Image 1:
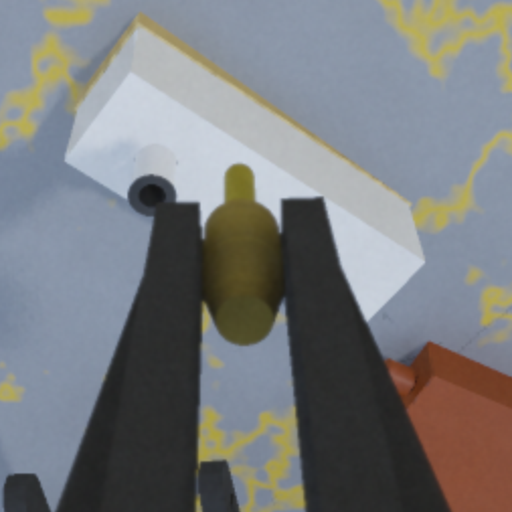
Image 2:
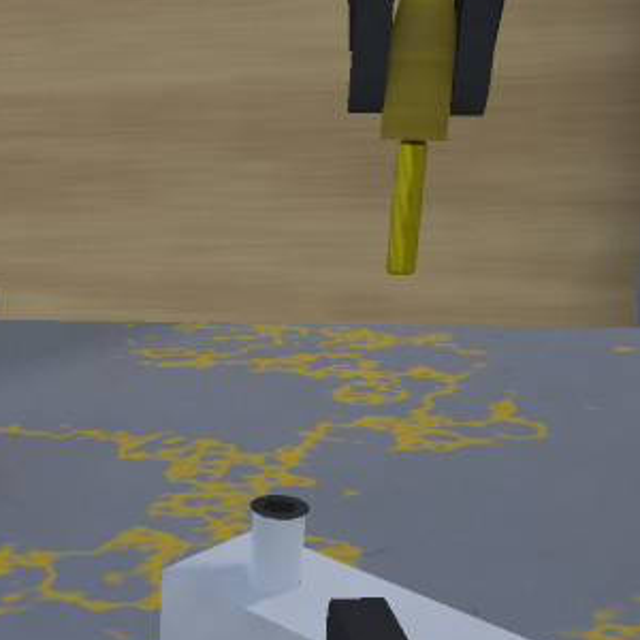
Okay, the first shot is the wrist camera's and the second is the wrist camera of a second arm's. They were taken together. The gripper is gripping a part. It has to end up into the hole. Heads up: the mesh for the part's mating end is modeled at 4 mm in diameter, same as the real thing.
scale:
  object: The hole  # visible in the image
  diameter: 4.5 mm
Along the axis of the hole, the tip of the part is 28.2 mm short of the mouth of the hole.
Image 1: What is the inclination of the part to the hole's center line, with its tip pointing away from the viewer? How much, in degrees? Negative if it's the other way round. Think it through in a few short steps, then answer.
If it were straight, the part would be seen about 30° from end-on
It's seen about 22° from end-on
Its rear end leans 30 - 22 = 8° toward the viewer, so its tip points away from the viewer
Answer: 8

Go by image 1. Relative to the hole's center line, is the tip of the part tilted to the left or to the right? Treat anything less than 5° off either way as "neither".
neither

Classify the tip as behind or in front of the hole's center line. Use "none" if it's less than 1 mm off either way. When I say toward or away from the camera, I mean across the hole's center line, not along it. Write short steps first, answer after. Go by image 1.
Image 1: tip at [239, 175], hole at [152, 195]
Image 2: tip at [400, 274], hole at [279, 507]
Let g be the gap along the axis, d the offset away from image 1's camera, and s the offset to the right in image 1
s ≈ 12.5 mm
In image 1 it looks -3.8 mm out along the axis: 0.51 g + 0.86 d - 0.06 s = -3.8
In image 2 it looks 33.6 mm out along the axis: 0.92 g - 0.4 d - 0.04 s = 33.6
Solving: g = 28.2 mm, d = -20.3 mm
Answer: in front

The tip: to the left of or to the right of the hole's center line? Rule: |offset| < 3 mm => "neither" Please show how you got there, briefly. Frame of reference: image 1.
Tip at [239, 175], hole at [152, 195]
Gap along the axis ≈ 28.2 mm
Pushed straight in, it lands at [236, 85]
Its miss has a component of 78.9 px to the right
Scale that way ≈ 6.29 px/mm
Offset = 78.9 / 6.29 = 12.5 mm
Answer: right
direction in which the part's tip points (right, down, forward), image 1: [0.01, -0.33, 0.94]
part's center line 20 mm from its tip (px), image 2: [414, 124]
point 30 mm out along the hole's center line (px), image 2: [295, 290]
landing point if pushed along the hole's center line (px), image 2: [380, 461]
